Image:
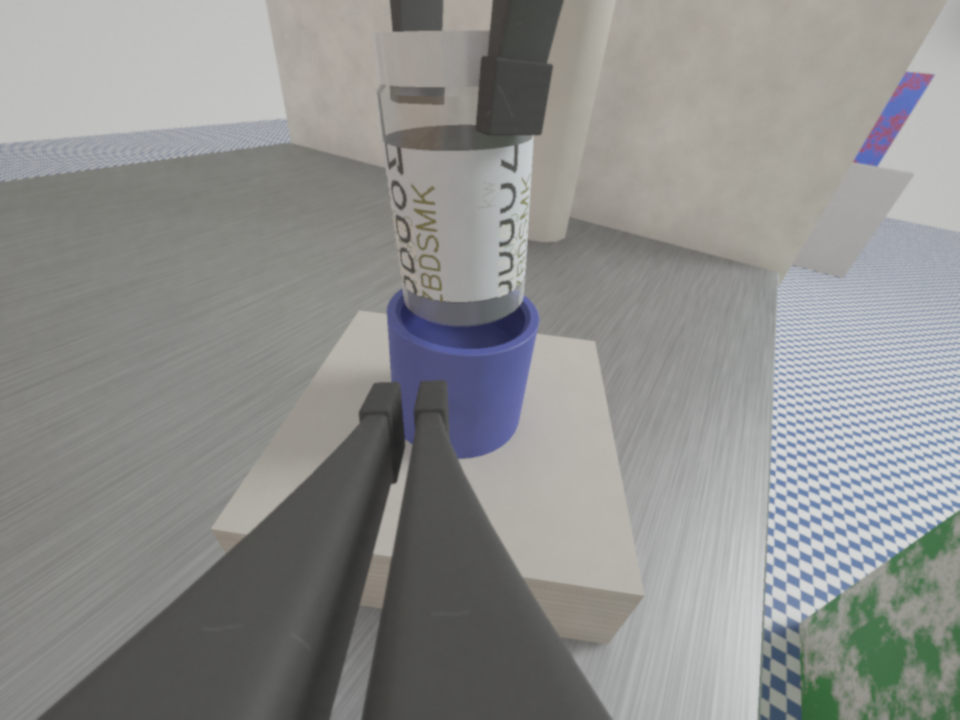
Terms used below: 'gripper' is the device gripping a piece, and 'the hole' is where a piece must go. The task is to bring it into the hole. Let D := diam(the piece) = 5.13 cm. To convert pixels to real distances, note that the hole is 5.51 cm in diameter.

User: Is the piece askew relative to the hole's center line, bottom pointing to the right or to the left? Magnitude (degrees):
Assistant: right, 5°

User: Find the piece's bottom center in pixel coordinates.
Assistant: [464, 297]

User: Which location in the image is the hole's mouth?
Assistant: [464, 309]

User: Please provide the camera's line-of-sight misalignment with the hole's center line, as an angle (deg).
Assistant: 59°

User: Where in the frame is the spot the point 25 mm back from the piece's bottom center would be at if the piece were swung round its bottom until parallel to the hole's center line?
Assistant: [467, 241]

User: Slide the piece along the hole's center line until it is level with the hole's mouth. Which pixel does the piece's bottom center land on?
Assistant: [463, 307]
